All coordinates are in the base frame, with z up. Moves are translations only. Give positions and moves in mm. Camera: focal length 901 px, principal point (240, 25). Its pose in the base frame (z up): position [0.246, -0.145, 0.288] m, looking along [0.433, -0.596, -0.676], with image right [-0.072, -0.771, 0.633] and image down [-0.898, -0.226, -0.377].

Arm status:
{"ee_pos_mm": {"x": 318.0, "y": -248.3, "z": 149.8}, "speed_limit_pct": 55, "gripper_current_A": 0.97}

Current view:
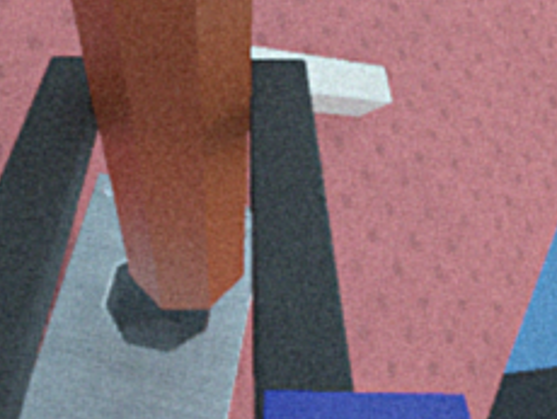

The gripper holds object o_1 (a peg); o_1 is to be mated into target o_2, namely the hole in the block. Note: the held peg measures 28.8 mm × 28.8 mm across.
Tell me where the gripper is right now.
{"x": 318.0, "y": -248.3, "z": 149.8}
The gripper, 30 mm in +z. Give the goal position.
{"x": 318.0, "y": -248.3, "z": 179.8}
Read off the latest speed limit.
55%
